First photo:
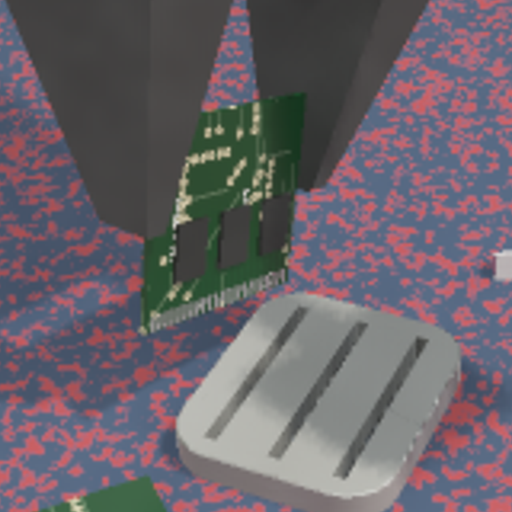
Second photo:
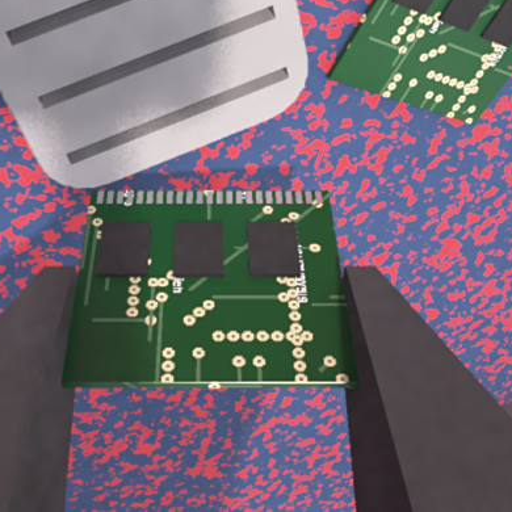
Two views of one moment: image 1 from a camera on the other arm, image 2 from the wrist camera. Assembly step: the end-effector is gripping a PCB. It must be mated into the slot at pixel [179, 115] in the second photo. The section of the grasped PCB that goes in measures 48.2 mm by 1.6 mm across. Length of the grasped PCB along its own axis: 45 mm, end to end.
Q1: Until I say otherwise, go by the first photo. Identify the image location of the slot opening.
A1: (259, 369)
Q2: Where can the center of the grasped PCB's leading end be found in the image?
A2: (217, 306)
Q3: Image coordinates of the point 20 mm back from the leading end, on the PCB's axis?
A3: (224, 221)
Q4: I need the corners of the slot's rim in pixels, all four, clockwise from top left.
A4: (298, 305), (310, 308), (216, 440), (203, 436)
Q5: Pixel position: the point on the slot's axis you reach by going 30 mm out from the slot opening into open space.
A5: (250, 263)
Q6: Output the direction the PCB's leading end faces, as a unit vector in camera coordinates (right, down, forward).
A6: [-0.11, 0.86, 0.50]
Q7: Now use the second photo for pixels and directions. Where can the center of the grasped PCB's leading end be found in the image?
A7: (210, 192)
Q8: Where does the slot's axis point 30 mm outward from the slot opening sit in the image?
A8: (222, 206)
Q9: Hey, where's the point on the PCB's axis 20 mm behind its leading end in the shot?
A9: (210, 267)
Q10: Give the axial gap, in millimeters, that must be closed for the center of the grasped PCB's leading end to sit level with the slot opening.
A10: 15 mm
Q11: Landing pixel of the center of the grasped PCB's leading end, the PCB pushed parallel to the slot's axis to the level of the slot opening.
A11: (189, 148)
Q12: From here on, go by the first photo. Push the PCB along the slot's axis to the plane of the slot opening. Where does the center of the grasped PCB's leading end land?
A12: (223, 358)
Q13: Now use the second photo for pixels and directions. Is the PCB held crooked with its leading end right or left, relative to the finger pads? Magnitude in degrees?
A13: 0 degrees
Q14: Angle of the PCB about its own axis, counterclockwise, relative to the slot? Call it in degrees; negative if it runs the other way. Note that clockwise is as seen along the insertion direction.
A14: -14
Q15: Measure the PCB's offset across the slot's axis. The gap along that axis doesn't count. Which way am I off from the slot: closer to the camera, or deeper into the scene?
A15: Deeper into the scene.
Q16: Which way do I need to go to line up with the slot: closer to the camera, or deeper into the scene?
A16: Closer to the camera.
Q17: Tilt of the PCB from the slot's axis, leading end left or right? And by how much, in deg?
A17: Right, 17 degrees
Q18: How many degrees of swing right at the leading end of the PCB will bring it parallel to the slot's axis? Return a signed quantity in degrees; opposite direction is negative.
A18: -17
